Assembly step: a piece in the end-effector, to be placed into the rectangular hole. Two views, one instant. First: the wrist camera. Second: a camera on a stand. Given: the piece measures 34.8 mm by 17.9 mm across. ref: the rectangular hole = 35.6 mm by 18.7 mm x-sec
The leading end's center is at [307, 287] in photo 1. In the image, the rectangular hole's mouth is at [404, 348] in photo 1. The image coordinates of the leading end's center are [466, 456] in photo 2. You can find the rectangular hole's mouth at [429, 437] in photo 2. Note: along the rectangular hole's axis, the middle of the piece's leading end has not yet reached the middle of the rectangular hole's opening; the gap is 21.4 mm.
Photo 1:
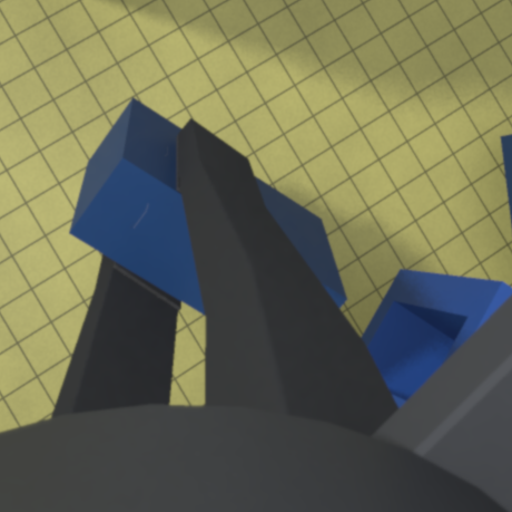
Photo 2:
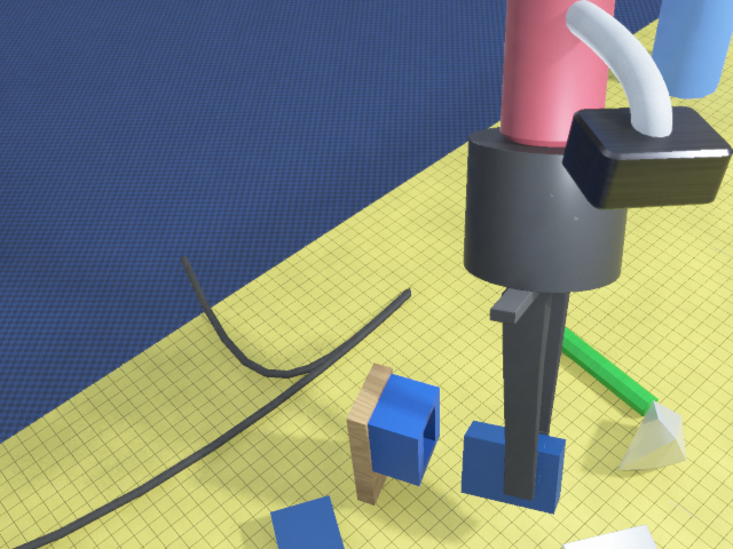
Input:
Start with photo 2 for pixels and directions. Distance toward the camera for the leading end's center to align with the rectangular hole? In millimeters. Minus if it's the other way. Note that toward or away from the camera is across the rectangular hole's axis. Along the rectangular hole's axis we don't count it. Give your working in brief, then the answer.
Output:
Photo 2: leading end at [466, 456], rectangular hole at [429, 437]
Photo 1: leading end at [307, 287], rectangular hole at [404, 348]
Let g be the gap along the axis, d the offset away from photo 2's camera, and s the offset downward in photo 2
s ≈ 3.9 mm
In photo 2 it looks 22.2 mm out along the axis: 0.98 g + 0.19 d = 22.2
In photo 1 it looks 0.6 mm across the axis (down is positive): 0.6 d - 0.8 s = 0.6
Solving: g = 21.5 mm, d = 6.2 mm
Final answer: 6.2
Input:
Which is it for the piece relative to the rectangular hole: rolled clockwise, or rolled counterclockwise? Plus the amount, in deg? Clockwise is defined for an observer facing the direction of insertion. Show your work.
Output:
Across its leading end, its midline runs from [465, 484] to [468, 427]
Matched to the rectangular hole, that would run from [469, 473] to [464, 437]
So it's rolled about 26° clockwise
Final answer: 26 degrees clockwise
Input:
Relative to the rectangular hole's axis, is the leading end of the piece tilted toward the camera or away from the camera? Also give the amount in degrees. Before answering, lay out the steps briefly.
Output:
If it were straight, the piece would be seen about 82° from end-on
It's seen about 78° from end-on
Its rear end leans 82 - 78 = 4° toward the camera, so its leading end points away from the camera
Final answer: 4 degrees away
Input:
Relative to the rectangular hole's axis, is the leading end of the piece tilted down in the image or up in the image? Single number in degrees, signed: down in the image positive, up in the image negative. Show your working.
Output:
Leading end at [466, 456]
50 mm back along its center line: [559, 476]
If it were straight, that would be at [558, 484]
The difference has a component of 7.9 px up in the image
At about 1.95 px/mm, that's 7.9 / 1.95 = 4.1 mm
Its rear end leans asin(4.1 / 50) = 5° that way, so its leading end points down in the image
Final answer: 5
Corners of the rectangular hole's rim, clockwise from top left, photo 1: [393, 300], [468, 316], [418, 406], [351, 375]
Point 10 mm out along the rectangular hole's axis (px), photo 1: [364, 321]
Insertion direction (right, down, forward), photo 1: [0.83, 0.55, 0.07]
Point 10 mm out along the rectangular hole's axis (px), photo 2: [447, 442]
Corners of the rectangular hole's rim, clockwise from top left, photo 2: [434, 404], [435, 441], [424, 468], [423, 432]
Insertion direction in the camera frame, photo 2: [-0.92, -0.23, 0.30]
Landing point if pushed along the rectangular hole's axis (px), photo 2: [429, 444]
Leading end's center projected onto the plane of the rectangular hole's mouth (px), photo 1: [391, 342]
